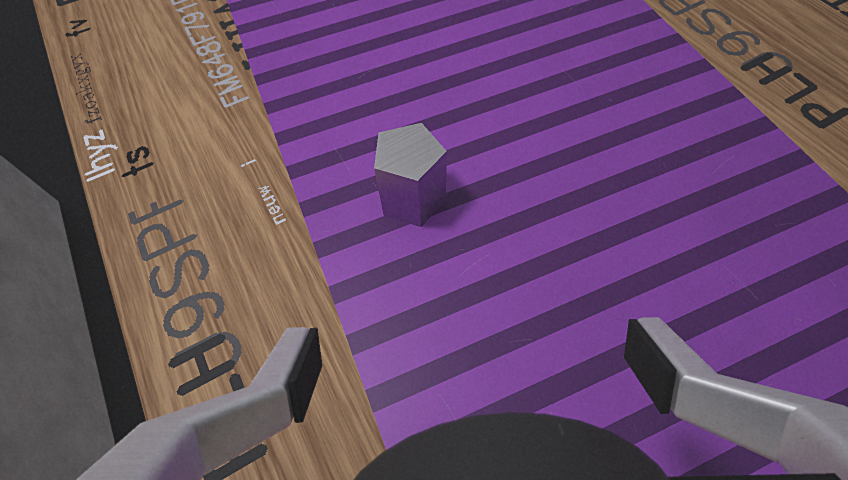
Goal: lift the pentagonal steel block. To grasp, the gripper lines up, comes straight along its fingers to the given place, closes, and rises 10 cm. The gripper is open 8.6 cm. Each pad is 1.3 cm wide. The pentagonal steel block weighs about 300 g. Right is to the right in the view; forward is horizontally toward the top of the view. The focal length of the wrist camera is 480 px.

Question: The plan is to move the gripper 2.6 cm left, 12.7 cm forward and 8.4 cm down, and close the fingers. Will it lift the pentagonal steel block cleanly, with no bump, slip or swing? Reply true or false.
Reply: true

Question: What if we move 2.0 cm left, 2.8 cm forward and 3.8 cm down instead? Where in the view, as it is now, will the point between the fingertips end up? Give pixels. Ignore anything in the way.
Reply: [410, 301]

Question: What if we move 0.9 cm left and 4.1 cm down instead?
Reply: [439, 378]

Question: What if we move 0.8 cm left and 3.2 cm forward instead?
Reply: [441, 243]

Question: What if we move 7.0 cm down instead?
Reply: [462, 394]
